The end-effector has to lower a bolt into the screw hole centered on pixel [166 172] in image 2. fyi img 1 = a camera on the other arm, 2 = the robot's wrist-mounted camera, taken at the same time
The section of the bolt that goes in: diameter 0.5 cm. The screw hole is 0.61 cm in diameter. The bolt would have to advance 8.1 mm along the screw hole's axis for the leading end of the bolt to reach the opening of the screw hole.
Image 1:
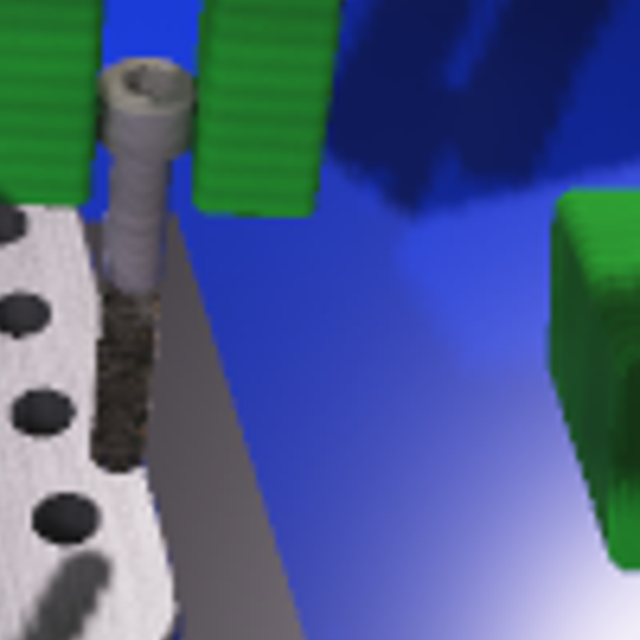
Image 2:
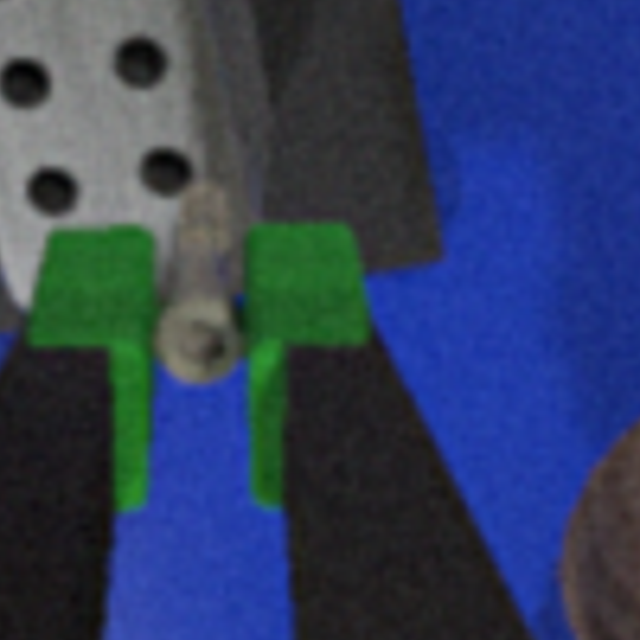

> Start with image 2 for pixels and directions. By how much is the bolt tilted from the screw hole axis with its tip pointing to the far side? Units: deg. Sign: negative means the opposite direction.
+6
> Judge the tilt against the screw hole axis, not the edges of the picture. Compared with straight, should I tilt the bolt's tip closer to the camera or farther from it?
Closer to the camera.
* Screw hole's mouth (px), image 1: [66, 518]
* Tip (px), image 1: [117, 455]
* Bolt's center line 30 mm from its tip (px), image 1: [141, 173]
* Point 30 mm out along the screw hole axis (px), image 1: [59, 273]
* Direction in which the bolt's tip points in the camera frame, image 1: [-0.10, 0.81, 0.58]
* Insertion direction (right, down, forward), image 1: [-0.04, 0.75, 0.66]
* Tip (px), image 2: [202, 202]
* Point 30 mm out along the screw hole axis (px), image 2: [138, 296]
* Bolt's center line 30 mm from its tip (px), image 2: [200, 306]
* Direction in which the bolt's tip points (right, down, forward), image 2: [-0.02, -0.30, 0.95]
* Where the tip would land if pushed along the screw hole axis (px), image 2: [207, 172]
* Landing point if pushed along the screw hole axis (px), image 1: [117, 517]
